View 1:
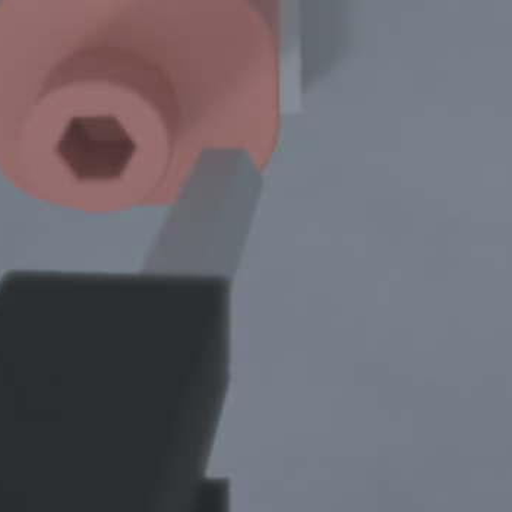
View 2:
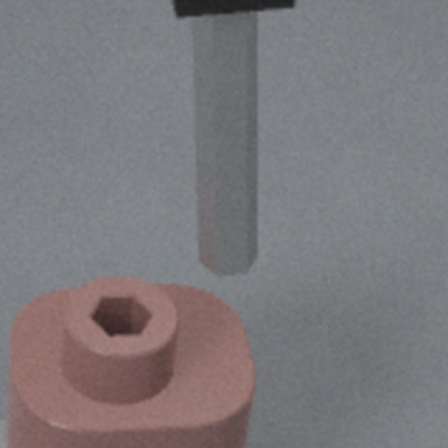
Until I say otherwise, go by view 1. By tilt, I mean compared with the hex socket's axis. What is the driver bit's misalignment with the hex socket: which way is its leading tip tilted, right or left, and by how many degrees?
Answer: Right, 7 degrees
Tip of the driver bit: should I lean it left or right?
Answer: Left.
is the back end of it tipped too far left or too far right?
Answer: left
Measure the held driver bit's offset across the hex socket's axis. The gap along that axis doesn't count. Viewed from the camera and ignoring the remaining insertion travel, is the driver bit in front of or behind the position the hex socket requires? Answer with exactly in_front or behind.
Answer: in_front
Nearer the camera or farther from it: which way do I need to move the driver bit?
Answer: Farther from it.
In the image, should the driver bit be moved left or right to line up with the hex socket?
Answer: Left
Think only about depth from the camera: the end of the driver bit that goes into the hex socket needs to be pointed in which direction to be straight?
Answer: Toward the camera
